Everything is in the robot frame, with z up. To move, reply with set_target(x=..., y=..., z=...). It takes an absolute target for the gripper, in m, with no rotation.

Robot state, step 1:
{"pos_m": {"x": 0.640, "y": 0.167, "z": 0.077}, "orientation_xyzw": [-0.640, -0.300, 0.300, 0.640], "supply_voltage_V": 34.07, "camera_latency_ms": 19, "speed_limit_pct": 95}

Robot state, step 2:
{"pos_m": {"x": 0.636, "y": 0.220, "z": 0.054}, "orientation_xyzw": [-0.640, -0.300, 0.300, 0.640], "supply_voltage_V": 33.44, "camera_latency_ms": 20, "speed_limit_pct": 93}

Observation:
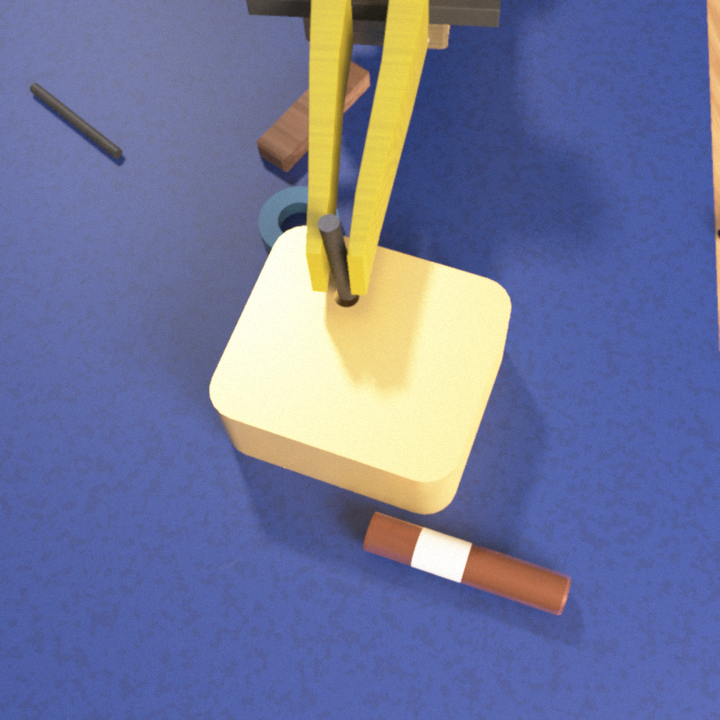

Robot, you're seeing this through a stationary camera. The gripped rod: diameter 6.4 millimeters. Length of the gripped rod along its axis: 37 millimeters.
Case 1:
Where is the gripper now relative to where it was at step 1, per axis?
{"x": -0.004, "y": 0.053, "z": -0.023}
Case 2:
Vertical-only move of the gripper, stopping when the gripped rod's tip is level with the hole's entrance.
set_target(x=0.636, y=0.220, z=0.052)
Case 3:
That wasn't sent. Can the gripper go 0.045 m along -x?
set_target(x=0.591, y=0.220, z=0.054)
